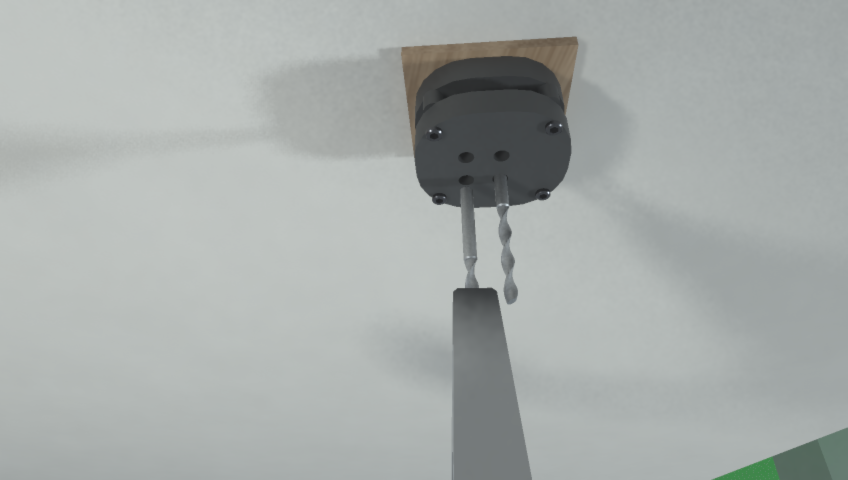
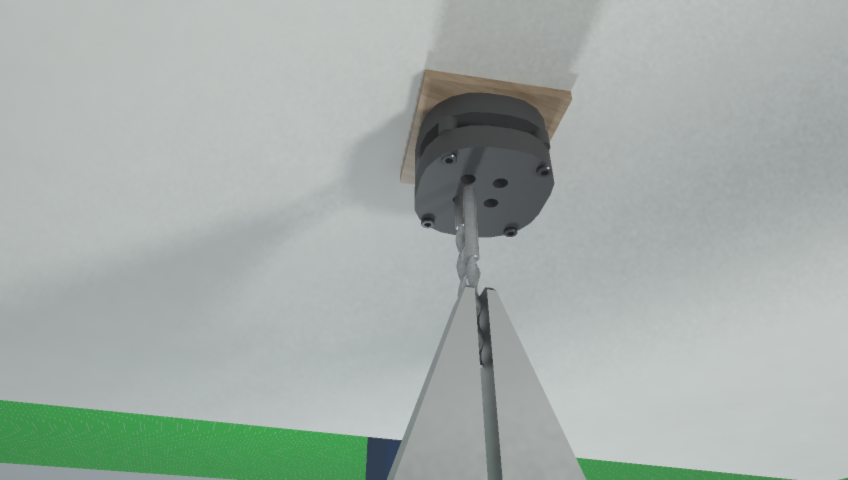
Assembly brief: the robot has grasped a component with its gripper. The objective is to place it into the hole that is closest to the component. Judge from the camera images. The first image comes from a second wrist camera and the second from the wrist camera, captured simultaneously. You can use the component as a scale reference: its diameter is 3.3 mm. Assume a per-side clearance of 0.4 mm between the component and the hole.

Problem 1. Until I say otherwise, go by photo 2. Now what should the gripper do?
It's lined up and straight, so slide it straight in.
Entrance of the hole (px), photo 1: (466, 180)
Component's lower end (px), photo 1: (466, 189)
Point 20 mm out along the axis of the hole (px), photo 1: (469, 243)
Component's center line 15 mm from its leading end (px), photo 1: (469, 237)
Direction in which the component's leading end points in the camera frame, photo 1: [0.00, -0.83, 0.56]
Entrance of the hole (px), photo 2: (468, 179)
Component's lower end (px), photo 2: (468, 188)
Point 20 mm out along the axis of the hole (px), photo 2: (471, 242)
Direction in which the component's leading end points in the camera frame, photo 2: [0.00, -0.83, 0.55]
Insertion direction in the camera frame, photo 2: [0.00, -0.83, 0.56]
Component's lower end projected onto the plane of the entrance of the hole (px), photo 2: (468, 179)
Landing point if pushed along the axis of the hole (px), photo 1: (465, 180)
